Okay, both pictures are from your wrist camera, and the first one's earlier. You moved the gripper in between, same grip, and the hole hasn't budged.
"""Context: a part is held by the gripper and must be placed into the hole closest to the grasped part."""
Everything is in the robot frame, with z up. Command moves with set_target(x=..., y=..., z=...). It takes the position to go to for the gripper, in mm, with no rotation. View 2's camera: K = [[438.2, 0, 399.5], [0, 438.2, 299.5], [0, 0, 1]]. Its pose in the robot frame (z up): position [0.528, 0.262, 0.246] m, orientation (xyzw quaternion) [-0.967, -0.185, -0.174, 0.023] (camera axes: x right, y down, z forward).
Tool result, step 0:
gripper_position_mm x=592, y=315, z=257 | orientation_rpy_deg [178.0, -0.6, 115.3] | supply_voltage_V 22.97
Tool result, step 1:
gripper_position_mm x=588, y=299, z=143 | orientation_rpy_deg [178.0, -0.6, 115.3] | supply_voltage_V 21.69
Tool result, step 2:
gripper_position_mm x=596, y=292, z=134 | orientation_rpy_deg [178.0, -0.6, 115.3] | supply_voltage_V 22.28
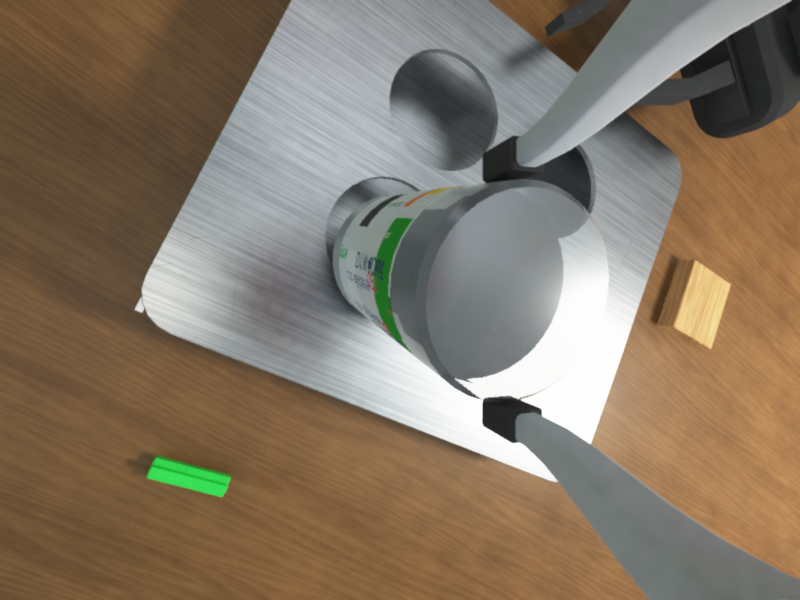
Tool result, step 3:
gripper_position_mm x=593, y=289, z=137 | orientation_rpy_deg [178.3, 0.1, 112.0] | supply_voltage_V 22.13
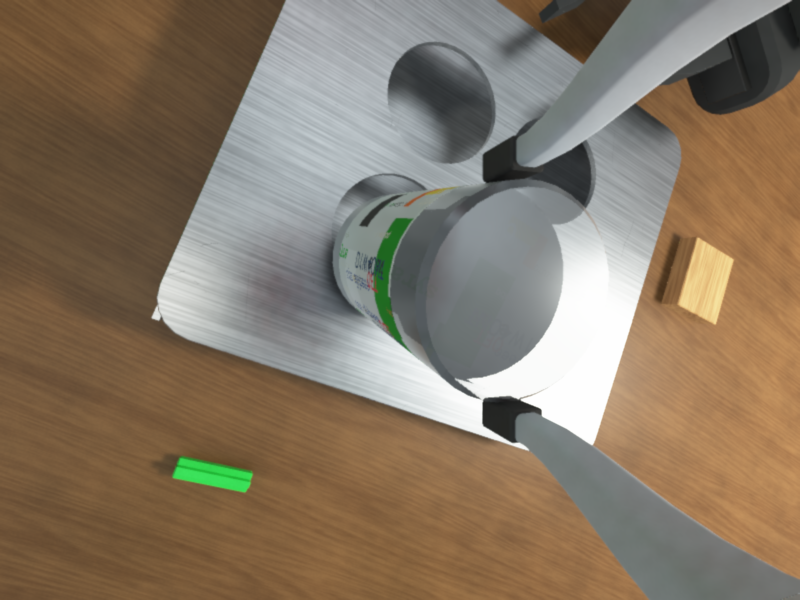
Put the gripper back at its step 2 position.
set_target(x=596, y=292, z=134)

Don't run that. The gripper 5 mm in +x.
set_target(x=598, y=289, z=137)
